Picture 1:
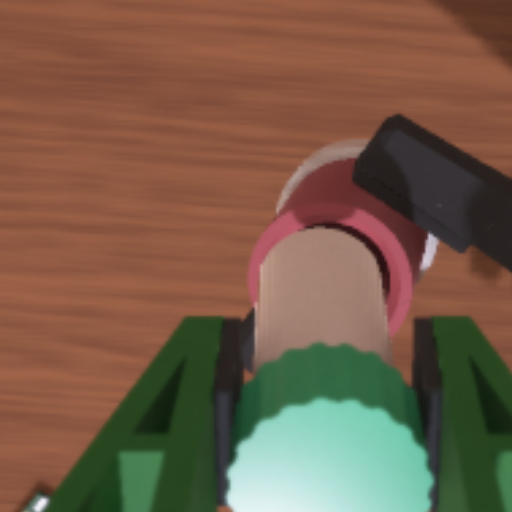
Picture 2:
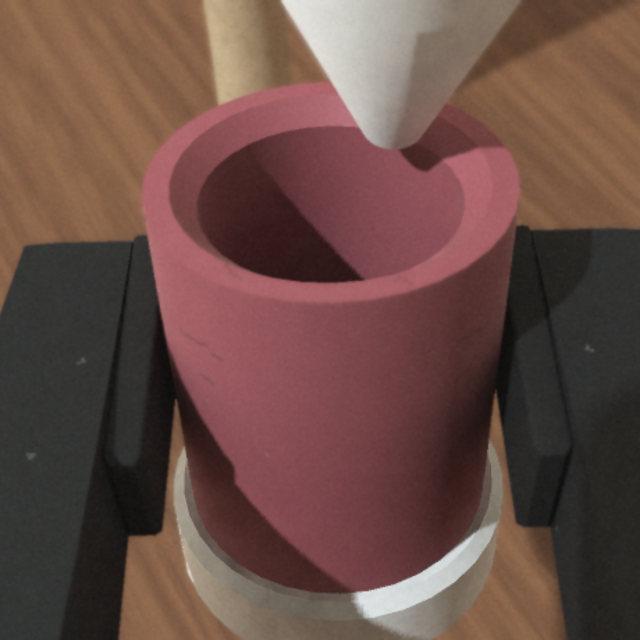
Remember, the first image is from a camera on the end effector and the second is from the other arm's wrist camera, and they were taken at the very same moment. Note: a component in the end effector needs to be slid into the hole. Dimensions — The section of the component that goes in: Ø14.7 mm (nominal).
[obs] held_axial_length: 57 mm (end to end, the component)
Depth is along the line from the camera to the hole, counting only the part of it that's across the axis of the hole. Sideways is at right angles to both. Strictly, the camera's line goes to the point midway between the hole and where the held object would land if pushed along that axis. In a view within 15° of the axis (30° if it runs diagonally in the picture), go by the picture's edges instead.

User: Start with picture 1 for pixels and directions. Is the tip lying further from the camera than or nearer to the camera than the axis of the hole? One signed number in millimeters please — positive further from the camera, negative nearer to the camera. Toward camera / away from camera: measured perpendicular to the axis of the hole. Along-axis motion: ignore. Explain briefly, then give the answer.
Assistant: Picture 1: tip at (317, 241), hole at (329, 283)
Picture 2: tip at (393, 127), hole at (330, 178)
Let g be the gap along the axis, d the offset away from picture 1's camera, and s the offset to the right in picture 1
s ≈ -3.9 mm
In picture 1 it looks -4.1 mm out along the axis: 0.34 g + 0.94 d + 0.03 s = -4.1
In picture 2 it looks 2.9 mm out along the axis: 0.82 g - 0.08 d - 0.57 s = 2.9
Solving: g = 0.4 mm, d = -4.4 mm
So: -4.4
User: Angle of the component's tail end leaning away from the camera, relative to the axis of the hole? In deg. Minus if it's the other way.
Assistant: 2
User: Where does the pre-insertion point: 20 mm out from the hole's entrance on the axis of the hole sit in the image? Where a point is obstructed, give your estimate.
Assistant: (304, 336)
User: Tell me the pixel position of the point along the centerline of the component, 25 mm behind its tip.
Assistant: (321, 329)
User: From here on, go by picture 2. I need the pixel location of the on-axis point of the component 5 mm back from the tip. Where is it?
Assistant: (395, 61)
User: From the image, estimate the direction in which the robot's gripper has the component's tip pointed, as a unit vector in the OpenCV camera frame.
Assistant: [0.03, 0.56, 0.83]
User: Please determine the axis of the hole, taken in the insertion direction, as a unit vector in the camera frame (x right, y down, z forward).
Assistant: [0.03, 0.72, 0.69]
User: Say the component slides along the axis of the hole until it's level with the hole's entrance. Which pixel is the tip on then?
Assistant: (392, 134)
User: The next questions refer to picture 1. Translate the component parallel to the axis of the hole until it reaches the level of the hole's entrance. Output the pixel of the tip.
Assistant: (317, 240)
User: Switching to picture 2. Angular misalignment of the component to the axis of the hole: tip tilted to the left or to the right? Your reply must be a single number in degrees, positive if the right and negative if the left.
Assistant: 0
